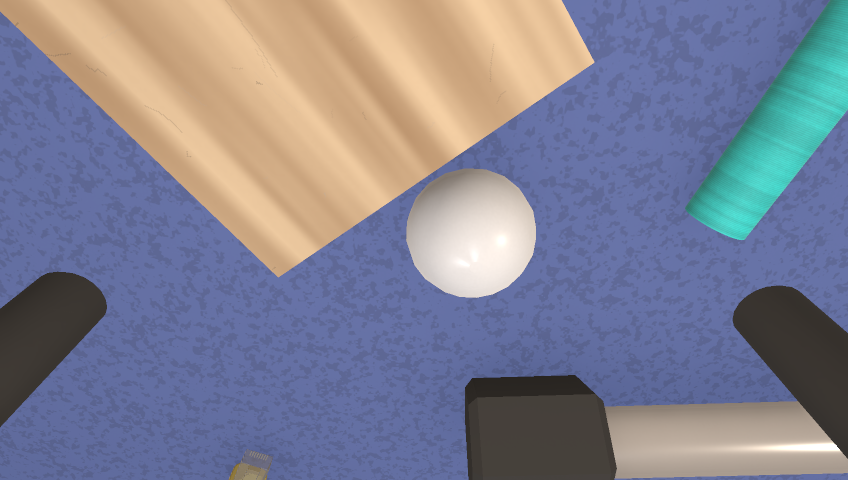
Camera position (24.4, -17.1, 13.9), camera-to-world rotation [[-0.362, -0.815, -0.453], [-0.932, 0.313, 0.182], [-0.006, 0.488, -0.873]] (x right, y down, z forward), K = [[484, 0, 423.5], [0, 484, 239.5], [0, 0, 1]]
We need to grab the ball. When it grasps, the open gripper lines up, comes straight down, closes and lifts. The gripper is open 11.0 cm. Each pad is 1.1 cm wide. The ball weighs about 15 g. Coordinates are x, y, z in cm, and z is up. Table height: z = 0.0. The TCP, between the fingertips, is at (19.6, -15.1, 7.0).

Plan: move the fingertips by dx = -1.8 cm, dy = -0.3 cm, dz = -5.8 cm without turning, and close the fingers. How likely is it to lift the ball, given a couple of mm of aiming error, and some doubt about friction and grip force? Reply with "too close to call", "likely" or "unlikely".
likely
